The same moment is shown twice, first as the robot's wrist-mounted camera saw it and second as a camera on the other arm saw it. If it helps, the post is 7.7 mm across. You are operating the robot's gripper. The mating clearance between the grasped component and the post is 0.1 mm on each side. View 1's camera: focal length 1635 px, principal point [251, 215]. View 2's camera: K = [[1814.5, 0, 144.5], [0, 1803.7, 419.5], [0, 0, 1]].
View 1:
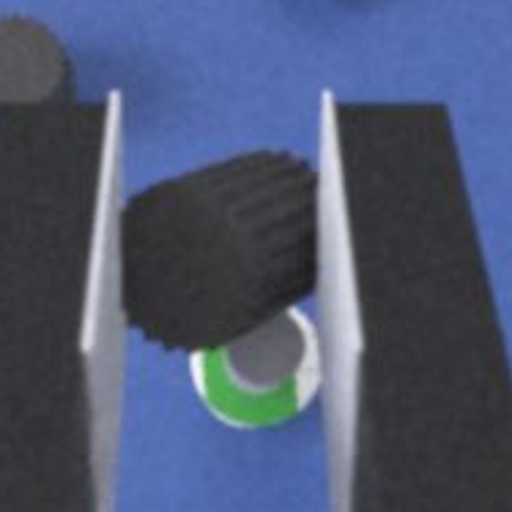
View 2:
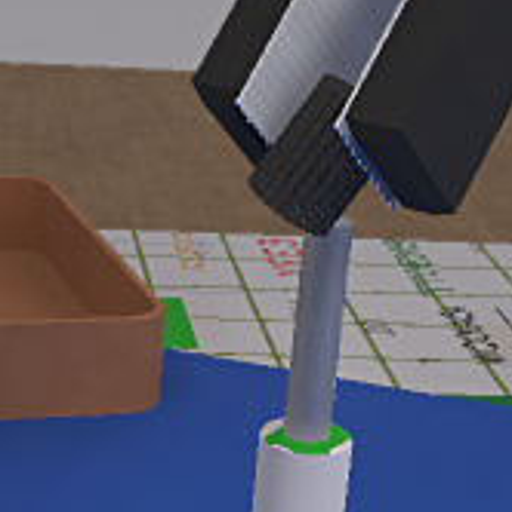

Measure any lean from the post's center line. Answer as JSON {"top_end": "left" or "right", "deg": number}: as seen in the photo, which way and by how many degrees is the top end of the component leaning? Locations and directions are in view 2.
{"top_end": "right", "deg": 31}

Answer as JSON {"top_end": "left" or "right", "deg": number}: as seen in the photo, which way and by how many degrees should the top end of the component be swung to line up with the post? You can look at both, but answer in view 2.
{"top_end": "left", "deg": 31}

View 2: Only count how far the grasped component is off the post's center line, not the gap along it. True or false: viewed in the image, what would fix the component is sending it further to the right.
True

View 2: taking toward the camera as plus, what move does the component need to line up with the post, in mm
-8.7 mm
